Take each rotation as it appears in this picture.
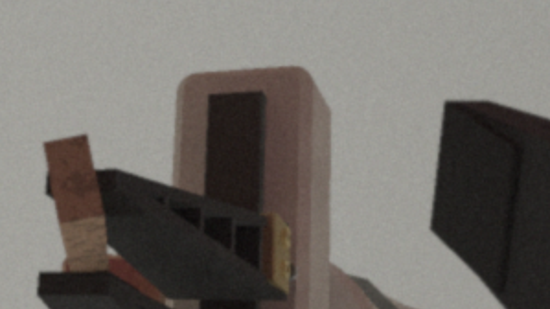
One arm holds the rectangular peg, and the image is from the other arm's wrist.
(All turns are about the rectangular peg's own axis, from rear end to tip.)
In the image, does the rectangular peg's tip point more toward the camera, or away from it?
Toward
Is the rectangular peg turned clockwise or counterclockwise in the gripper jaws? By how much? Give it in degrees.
Counterclockwise, 15 degrees
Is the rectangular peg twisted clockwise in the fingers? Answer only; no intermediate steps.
No
